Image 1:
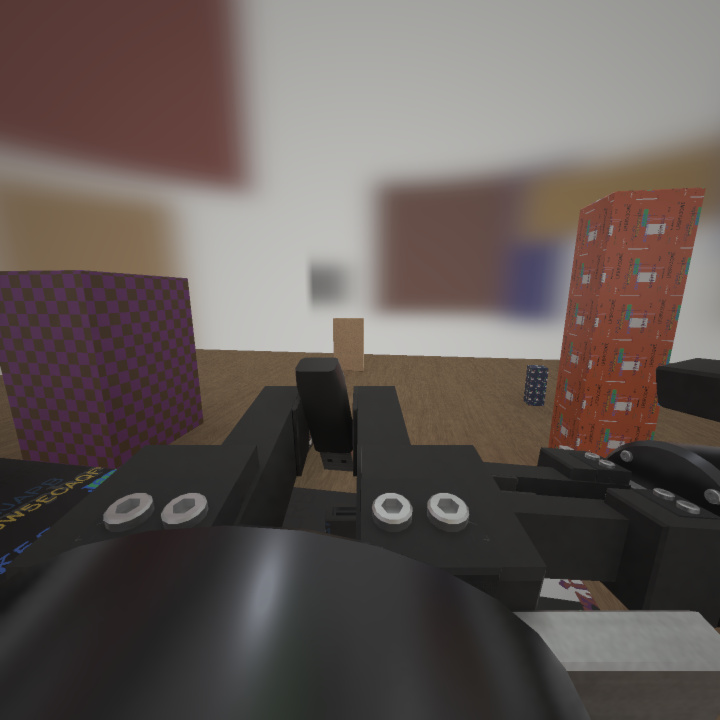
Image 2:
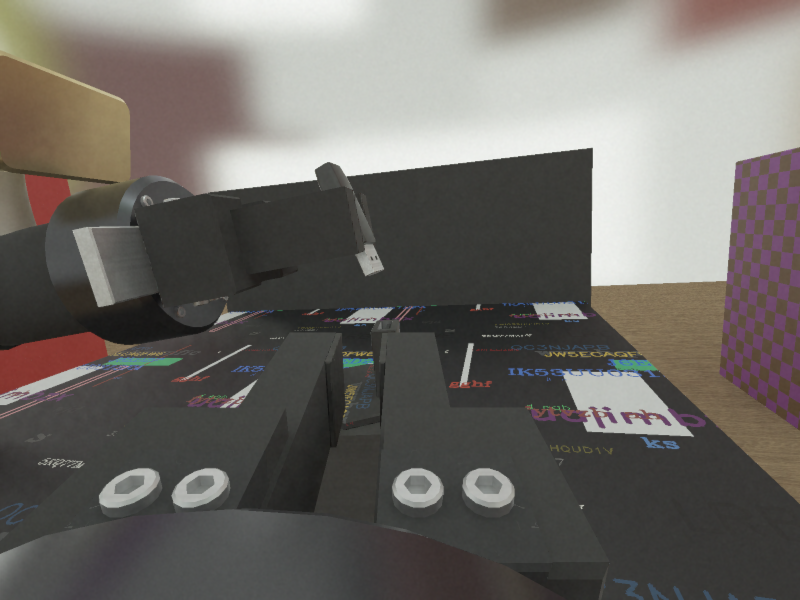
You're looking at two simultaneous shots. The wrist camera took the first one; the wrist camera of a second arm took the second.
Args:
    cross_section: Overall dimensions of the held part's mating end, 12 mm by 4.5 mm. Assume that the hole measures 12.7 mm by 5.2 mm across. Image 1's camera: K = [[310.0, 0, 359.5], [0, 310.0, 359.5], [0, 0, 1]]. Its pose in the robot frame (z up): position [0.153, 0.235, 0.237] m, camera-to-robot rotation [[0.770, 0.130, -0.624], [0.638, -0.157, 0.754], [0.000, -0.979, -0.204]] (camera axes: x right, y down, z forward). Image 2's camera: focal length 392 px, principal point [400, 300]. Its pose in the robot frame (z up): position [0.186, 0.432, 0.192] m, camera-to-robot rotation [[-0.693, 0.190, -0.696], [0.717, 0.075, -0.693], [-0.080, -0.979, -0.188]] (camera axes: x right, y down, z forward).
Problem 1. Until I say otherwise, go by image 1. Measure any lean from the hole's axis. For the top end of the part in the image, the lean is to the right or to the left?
left

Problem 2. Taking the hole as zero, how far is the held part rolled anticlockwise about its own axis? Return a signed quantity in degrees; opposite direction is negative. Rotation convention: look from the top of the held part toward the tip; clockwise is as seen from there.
-12

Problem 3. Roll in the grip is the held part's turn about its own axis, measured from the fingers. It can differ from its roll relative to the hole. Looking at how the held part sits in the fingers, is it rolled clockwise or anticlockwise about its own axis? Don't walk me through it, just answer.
Clockwise

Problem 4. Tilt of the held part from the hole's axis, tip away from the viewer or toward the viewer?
Away

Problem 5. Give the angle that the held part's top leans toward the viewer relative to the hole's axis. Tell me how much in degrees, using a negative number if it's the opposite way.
20
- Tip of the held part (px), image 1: [340, 466]
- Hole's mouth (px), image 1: [347, 511]
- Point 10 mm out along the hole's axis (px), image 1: [347, 488]
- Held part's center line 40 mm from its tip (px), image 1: [321, 382]
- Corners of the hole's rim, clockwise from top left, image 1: [332, 506], [363, 506], [363, 515], [331, 515]
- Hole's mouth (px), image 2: [385, 324]
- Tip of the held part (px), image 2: [375, 273]
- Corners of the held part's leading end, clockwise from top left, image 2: [365, 276], [374, 272], [384, 269], [375, 273]
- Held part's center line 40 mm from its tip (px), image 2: [334, 183]
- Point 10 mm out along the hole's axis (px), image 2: [383, 301]
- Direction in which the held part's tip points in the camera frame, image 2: [0.41, 0.91, 0.03]
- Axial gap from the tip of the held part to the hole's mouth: 21.5 mm
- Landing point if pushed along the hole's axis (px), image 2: [379, 323]
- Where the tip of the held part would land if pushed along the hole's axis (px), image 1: [341, 515]
